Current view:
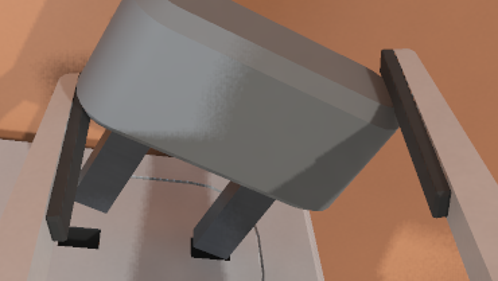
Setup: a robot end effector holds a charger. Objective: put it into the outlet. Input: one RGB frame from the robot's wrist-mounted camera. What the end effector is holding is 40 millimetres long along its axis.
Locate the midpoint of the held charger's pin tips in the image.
[149, 223]
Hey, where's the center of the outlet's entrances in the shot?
[145, 243]
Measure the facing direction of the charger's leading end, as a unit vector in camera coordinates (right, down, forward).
[-0.48, 0.74, 0.47]
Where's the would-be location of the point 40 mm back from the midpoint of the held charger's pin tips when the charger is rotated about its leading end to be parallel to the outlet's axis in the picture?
[188, 14]
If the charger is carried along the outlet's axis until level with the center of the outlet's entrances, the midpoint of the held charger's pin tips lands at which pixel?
[146, 243]
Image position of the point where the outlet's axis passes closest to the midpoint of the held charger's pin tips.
[149, 223]
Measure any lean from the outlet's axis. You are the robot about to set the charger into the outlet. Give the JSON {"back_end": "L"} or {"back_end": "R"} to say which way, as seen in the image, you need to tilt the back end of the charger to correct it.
{"back_end": "L"}
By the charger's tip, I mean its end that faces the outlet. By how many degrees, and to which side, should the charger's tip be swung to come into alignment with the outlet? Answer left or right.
19 degrees, right
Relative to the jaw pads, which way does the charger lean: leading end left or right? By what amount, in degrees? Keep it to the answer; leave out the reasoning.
Left, 34°
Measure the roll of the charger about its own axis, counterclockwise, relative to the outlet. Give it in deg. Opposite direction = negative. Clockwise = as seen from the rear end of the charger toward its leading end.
-2
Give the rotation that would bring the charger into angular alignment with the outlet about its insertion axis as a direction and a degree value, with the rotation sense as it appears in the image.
anticlockwise 2 deg
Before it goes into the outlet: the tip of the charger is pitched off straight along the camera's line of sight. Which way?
Toward the lens
